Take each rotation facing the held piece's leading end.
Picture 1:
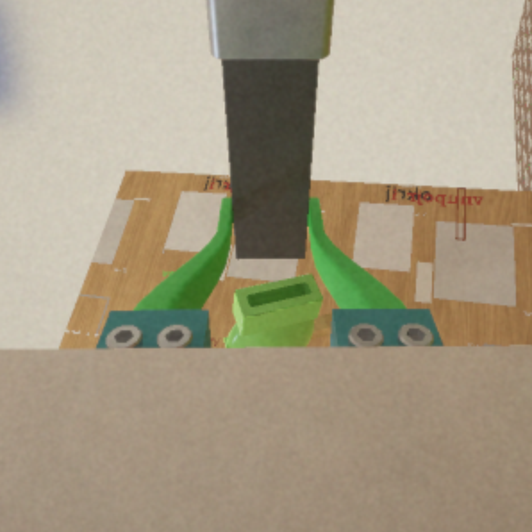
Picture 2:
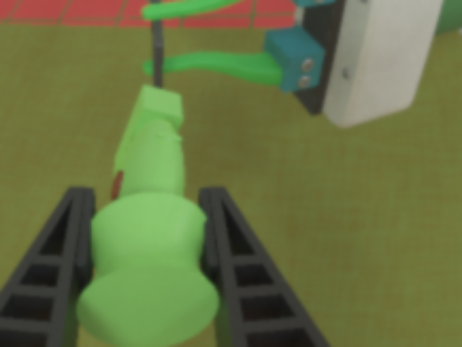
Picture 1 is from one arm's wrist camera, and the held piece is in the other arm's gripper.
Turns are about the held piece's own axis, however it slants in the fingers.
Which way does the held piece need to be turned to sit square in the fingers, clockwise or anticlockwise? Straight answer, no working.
Clockwise
